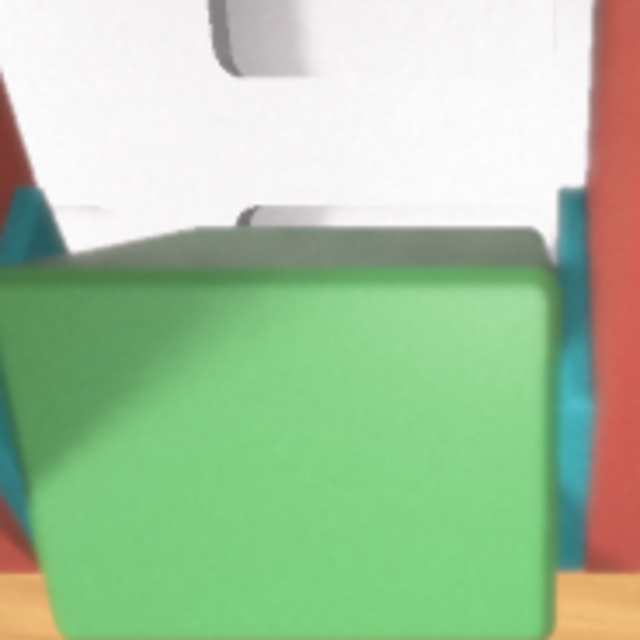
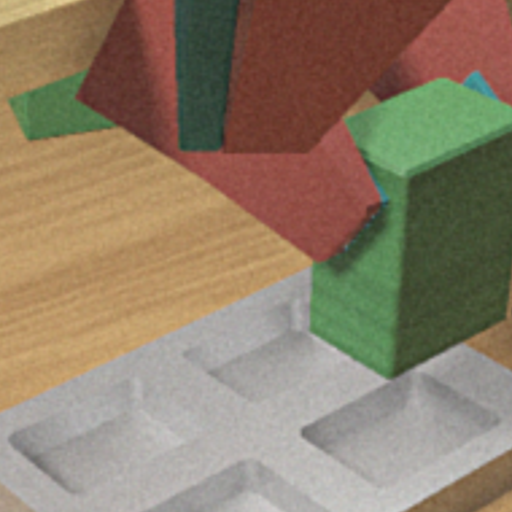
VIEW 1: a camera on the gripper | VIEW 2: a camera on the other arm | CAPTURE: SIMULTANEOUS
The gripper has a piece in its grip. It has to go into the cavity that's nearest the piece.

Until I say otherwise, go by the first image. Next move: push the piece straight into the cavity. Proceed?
Yes. It's lined up and straight, so push it straight in.
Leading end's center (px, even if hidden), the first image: (373, 358)
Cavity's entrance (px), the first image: (398, 328)
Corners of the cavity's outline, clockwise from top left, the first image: (230, 205), (552, 205), (549, 440), (258, 440)
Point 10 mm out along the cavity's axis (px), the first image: (388, 342)
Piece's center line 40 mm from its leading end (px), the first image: (291, 469)
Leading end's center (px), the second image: (407, 327)
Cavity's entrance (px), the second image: (400, 426)
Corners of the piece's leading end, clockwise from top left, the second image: (312, 334), (424, 278), (502, 321), (389, 381)
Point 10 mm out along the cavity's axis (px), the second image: (403, 384)
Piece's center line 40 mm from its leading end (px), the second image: (424, 129)
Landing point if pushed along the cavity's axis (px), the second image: (398, 425)
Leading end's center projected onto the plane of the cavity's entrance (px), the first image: (398, 324)
